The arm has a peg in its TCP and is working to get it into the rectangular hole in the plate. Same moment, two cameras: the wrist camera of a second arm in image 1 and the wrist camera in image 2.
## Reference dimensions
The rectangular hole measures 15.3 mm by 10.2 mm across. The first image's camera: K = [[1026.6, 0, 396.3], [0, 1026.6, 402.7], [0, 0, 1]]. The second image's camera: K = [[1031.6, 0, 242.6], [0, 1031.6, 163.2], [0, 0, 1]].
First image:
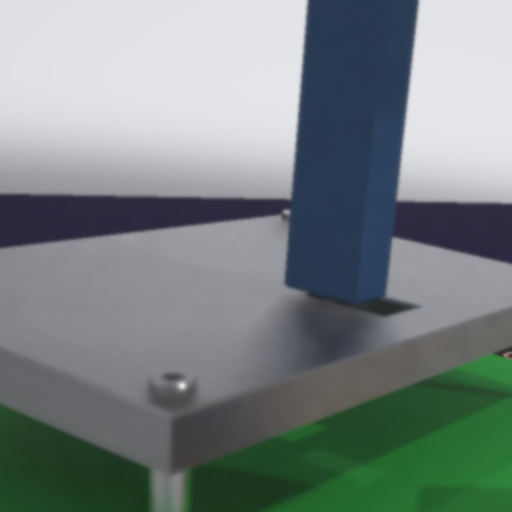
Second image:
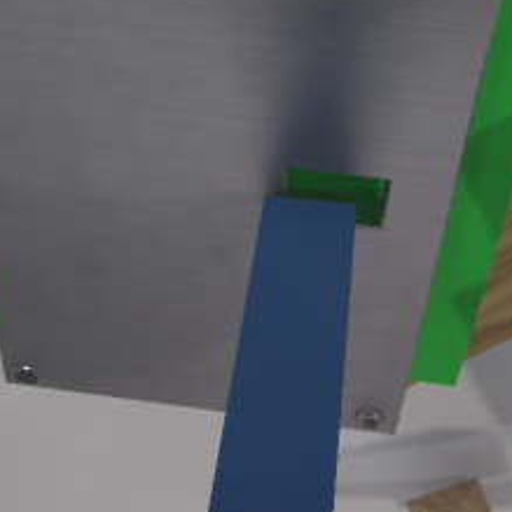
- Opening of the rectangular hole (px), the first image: (363, 300)
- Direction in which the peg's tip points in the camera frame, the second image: [0.13, -0.64, 0.76]
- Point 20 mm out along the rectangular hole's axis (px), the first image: (375, 176)
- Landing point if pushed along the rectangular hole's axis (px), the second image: (310, 214)
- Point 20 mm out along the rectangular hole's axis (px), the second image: (323, 300)
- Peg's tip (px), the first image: (334, 292)
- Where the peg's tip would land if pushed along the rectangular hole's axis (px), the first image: (334, 299)
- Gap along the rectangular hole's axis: 1.1 mm
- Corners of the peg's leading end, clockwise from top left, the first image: (288, 287), (316, 282), (381, 298), (354, 304)
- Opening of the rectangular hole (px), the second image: (333, 200)

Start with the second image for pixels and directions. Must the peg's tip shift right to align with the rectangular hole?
Yes

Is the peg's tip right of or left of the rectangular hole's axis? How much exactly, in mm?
3.3 mm left
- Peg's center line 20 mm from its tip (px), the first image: (347, 167)
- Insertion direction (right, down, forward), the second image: [0.13, -0.66, 0.74]

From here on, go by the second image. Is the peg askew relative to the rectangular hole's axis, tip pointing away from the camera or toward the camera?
Away
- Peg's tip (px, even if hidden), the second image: (309, 218)

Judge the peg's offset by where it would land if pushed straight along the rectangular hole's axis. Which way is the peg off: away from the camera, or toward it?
away

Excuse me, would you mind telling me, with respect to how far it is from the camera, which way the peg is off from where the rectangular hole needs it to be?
Too far from the camera
